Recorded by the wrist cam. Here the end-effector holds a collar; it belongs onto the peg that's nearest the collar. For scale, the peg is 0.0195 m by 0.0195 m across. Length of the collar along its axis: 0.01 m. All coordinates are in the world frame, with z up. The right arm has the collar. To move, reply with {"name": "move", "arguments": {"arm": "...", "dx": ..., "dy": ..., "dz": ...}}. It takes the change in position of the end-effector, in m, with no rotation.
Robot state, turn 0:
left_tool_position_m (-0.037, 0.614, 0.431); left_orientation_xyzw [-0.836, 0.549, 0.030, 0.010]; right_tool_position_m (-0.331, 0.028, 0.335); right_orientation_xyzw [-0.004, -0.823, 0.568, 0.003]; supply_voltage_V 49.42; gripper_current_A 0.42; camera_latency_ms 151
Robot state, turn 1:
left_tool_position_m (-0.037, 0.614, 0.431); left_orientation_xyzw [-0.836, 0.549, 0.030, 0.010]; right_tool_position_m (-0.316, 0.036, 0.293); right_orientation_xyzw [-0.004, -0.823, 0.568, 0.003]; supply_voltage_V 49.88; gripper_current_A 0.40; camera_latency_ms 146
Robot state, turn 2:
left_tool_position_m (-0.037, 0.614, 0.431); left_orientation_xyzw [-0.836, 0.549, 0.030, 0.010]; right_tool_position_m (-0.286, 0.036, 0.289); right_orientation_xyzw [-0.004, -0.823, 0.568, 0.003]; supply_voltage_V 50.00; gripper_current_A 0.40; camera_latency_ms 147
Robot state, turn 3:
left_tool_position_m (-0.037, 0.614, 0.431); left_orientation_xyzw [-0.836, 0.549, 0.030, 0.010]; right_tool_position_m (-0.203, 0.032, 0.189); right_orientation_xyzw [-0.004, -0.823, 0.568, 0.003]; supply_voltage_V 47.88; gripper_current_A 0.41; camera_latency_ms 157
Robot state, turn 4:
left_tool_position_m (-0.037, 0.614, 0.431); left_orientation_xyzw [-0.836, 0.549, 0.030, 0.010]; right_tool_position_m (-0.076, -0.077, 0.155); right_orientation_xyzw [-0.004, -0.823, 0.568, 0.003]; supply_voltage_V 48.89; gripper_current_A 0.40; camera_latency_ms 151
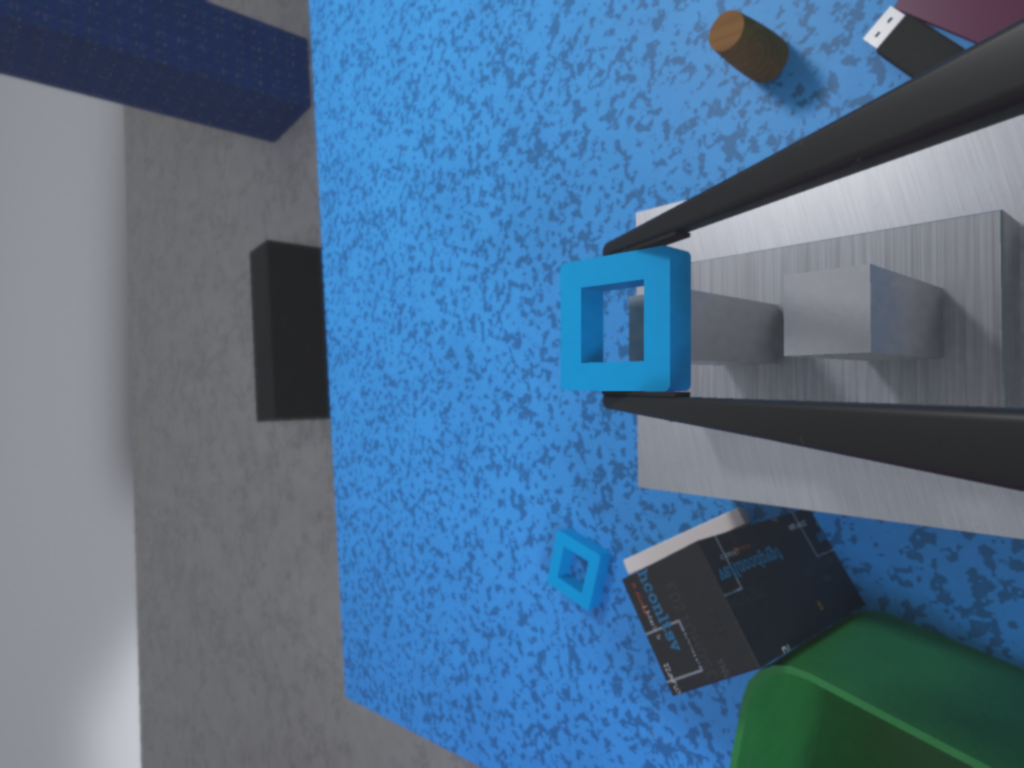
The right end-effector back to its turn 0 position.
{"name": "move", "arguments": {"arm": "right", "dx": -0.255, "dy": 0.105, "dz": 0.180}}
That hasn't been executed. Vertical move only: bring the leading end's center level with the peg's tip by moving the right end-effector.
{"name": "move", "arguments": {"arm": "right", "dx": 0.000, "dy": 0.000, "dz": -0.009}}
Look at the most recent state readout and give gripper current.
0.40 A
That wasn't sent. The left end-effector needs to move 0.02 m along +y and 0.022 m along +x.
{"name": "move", "arguments": {"arm": "left", "dx": 0.022, "dy": 0.020, "dz": 0.000}}
